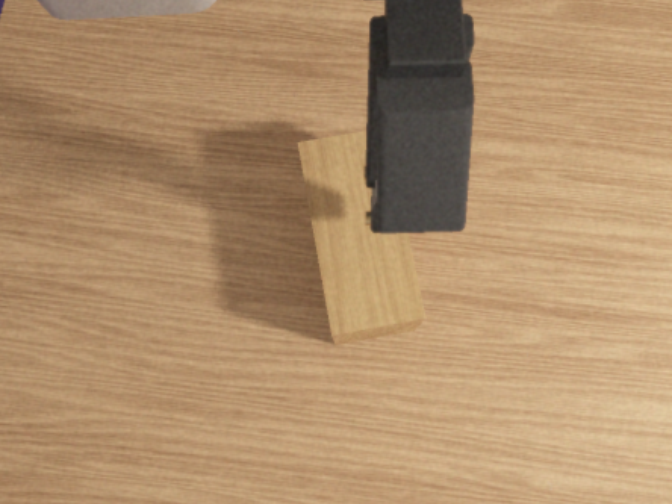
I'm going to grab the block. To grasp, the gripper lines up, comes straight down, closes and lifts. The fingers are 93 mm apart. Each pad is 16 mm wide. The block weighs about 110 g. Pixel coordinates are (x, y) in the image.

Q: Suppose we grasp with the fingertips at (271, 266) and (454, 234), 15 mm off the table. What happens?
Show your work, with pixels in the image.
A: Way in: clear.
The fingers overlap it by 35 mm from their tips.
Width at the pads: 40 mm
Once gripped, the pads press on it head-on.
Weight: about 110 g
Center of mass: (359, 242), 2 mm horizontally from the middle of where it's gripped
The pads can hold that.
Answer: It's held firmly, and lifts cleanly.
